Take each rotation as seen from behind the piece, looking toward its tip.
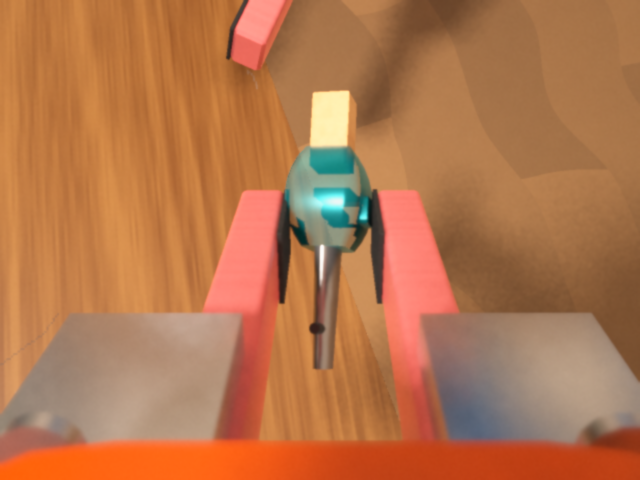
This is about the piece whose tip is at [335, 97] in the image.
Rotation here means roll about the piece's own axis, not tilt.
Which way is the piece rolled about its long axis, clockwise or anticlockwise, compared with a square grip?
anticlockwise
